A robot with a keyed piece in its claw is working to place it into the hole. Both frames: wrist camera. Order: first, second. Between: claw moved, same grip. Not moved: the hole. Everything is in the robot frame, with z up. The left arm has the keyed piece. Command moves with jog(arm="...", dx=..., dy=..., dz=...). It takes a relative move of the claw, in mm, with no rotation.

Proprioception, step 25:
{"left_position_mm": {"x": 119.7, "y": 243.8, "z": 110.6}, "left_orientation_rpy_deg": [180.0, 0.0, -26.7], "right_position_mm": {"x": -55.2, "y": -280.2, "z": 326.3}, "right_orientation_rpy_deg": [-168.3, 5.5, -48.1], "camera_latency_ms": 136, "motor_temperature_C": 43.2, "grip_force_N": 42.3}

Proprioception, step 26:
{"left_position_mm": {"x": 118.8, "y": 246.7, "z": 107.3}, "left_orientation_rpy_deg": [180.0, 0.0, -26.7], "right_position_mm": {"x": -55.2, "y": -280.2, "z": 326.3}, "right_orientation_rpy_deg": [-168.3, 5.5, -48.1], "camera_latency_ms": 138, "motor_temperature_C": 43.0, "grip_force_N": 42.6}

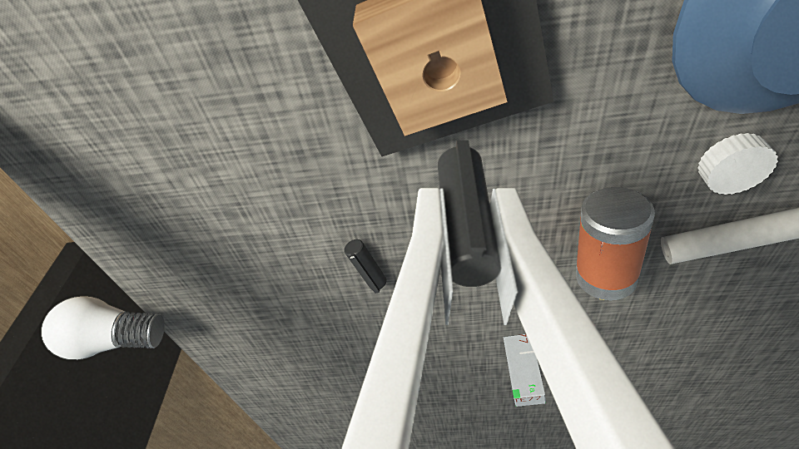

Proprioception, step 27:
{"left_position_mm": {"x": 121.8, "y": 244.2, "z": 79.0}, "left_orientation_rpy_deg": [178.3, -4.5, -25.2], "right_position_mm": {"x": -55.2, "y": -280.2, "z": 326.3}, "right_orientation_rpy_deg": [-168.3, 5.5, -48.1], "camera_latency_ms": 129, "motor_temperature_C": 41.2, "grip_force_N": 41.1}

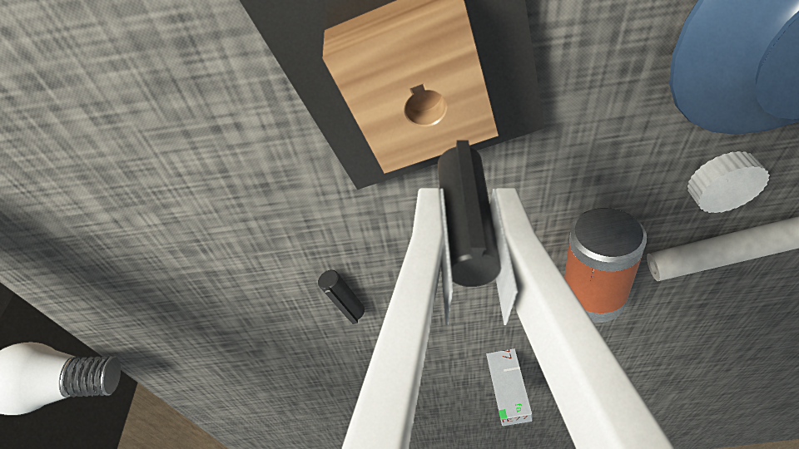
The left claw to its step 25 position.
jog(arm="left", dx=-2.1, dy=-0.4, dz=31.6)
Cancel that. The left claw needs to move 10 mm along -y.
jog(arm="left", dx=0.0, dy=-10.0, dz=0.0)
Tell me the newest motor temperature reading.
41.2 C
